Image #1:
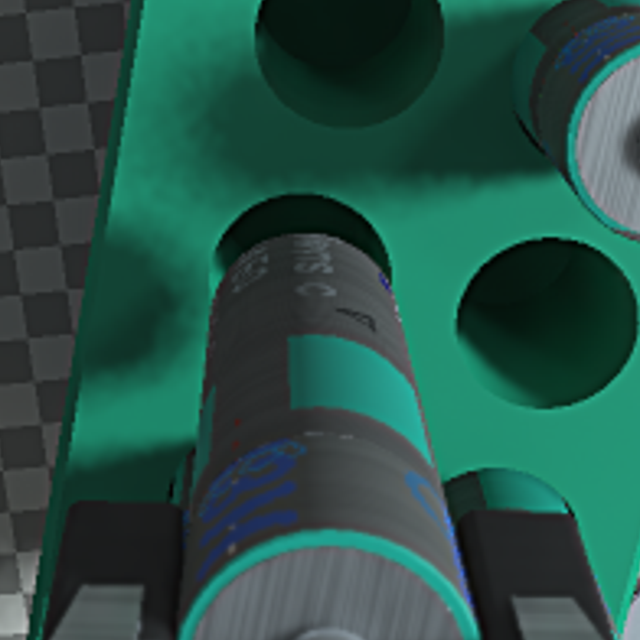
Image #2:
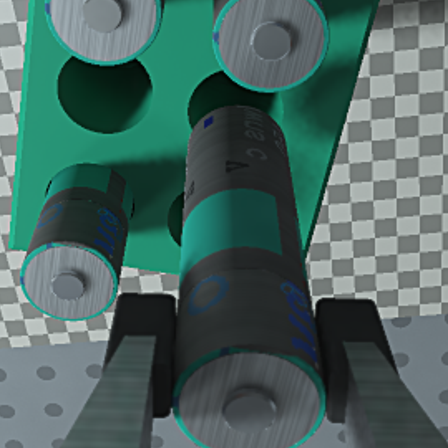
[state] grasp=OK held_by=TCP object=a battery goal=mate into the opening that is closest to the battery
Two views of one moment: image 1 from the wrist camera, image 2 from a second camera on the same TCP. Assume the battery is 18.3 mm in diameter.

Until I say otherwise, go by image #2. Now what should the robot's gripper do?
It's lined up and straight, so push it straight in.
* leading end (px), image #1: (303, 322)
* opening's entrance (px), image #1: (300, 280)
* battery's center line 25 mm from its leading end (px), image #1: (310, 419)
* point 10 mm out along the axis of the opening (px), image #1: (302, 310)
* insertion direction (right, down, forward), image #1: [0.03, -0.26, 0.97]
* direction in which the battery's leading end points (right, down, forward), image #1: [0.04, -0.25, 0.97]
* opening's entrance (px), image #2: (235, 112)
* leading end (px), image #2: (236, 148)
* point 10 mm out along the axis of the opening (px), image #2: (236, 134)
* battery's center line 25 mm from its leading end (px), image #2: (240, 221)
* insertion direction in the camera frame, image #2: [0.03, -0.46, 0.89]
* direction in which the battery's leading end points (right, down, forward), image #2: [0.03, -0.46, 0.89]
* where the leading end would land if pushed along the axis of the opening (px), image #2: (235, 114)
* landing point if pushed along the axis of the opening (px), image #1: (300, 277)
